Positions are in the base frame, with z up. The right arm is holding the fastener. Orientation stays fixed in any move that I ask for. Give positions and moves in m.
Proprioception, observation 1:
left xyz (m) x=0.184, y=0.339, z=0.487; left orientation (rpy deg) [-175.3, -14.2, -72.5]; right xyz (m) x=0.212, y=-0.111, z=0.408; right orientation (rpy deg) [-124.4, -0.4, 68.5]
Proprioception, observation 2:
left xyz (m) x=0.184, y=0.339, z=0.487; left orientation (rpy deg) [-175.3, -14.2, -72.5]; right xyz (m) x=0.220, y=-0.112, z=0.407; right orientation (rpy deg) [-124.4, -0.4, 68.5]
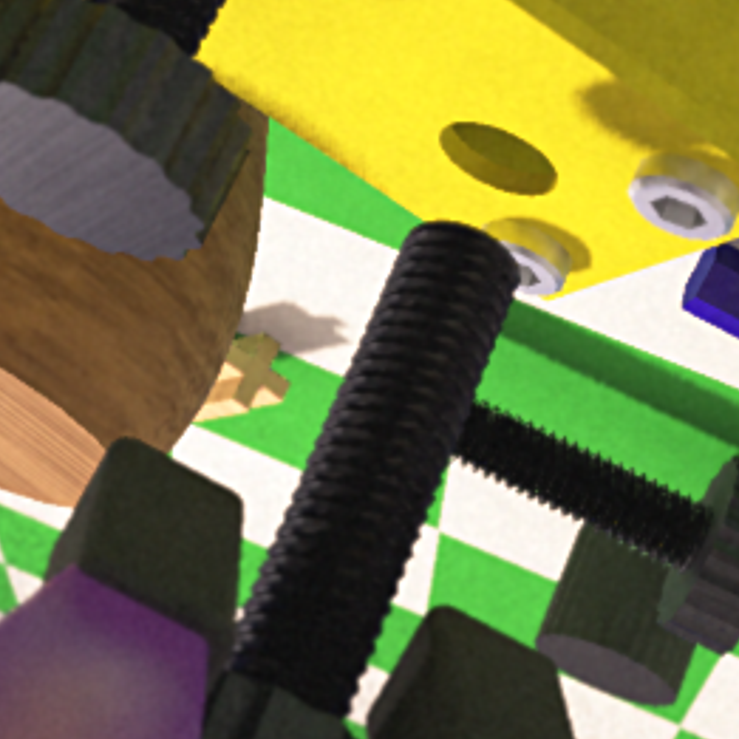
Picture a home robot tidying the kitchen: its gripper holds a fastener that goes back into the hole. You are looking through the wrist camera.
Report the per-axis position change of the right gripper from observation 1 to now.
x=0.008, y=-0.001, z=-0.001
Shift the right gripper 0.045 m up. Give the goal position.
x=0.220, y=-0.112, z=0.452
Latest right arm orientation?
[-124.4, -0.4, 68.5]
